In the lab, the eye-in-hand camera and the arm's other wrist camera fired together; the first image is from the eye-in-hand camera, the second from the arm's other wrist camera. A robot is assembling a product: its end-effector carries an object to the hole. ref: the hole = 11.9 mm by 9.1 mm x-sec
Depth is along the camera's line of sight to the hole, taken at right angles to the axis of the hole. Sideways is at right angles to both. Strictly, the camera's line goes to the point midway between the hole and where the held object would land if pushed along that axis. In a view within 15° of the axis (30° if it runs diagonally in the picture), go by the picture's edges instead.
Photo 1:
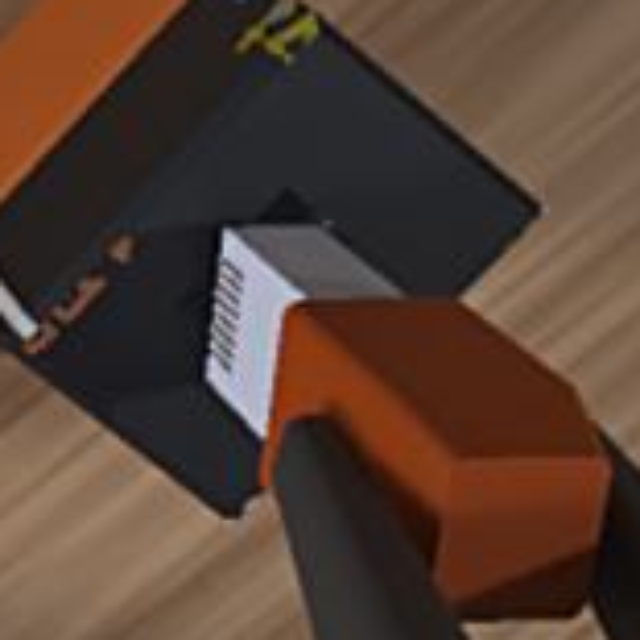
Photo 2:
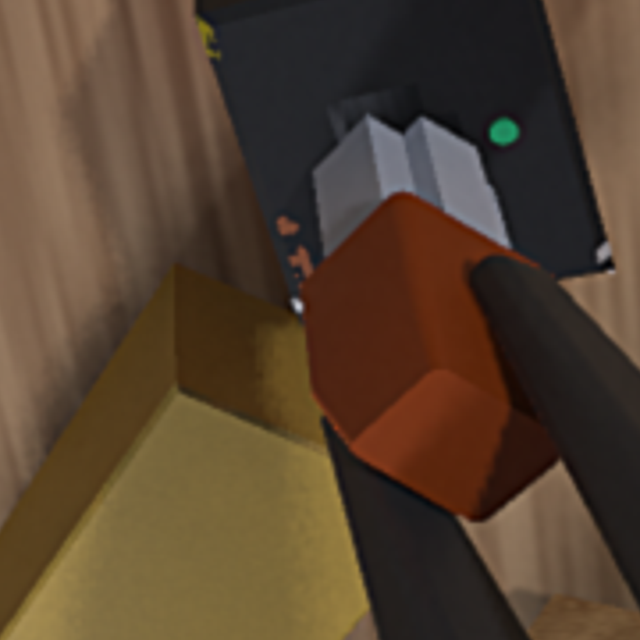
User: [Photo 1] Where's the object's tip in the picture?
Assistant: (260, 301)

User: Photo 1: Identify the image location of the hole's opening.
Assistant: (261, 274)

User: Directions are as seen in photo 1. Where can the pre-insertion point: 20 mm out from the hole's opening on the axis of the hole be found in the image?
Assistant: (394, 396)

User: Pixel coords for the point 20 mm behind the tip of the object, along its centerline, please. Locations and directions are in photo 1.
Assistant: (395, 426)

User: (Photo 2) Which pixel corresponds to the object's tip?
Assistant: (401, 178)

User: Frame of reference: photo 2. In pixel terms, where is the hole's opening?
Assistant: (389, 154)

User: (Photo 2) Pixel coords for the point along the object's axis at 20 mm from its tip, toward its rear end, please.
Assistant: (432, 321)

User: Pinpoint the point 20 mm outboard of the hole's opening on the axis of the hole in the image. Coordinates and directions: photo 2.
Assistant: (419, 294)

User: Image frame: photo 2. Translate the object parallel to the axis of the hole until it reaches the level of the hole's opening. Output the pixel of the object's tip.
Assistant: (399, 168)

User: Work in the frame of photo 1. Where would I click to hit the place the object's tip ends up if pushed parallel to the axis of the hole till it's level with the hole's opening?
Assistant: (250, 292)

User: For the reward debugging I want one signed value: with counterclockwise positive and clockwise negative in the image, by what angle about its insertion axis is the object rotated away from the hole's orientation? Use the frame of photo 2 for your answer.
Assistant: 38.6°

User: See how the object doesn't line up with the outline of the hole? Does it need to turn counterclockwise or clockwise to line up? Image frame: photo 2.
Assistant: clockwise

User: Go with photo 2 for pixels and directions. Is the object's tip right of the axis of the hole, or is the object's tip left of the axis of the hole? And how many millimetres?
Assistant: 0.5 mm right

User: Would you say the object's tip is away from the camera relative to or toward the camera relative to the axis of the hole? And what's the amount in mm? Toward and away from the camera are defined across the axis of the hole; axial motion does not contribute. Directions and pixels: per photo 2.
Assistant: 1.4 mm away

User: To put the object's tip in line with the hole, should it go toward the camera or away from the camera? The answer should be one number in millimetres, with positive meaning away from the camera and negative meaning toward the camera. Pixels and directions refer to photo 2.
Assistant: -1.4
